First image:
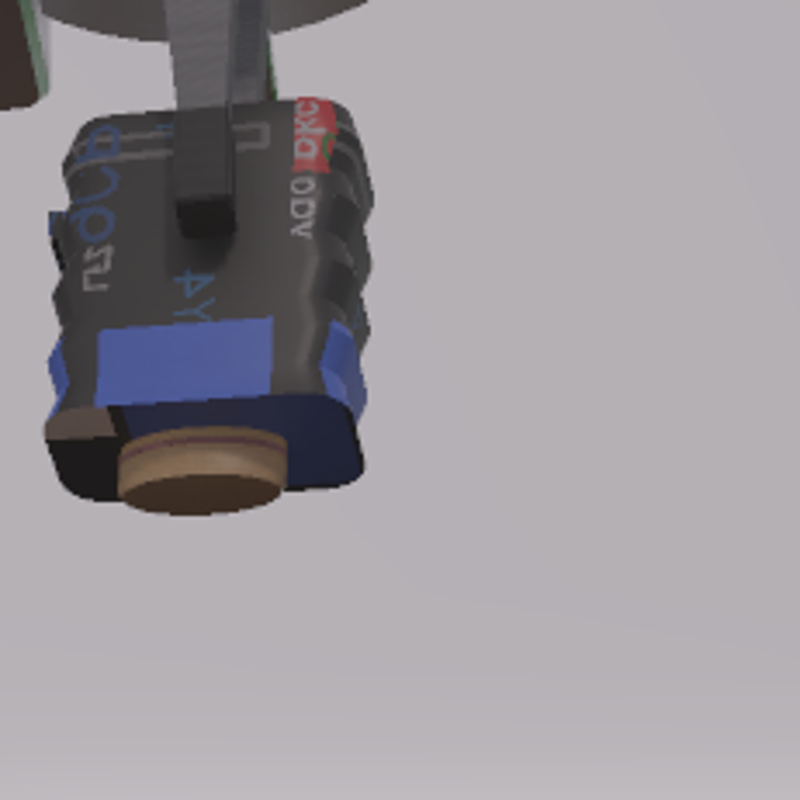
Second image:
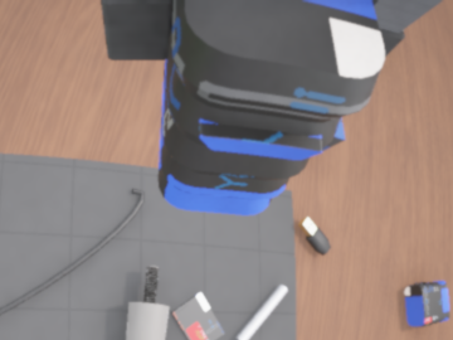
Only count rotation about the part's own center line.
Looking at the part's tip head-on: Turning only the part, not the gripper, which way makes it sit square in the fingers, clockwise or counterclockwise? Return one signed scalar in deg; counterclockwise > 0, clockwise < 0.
-4
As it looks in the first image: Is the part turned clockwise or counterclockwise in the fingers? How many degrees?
4° counterclockwise
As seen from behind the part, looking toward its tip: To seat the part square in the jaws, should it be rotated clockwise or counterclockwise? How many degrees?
4° counterclockwise
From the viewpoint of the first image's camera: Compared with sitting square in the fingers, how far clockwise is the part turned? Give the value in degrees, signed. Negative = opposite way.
-4
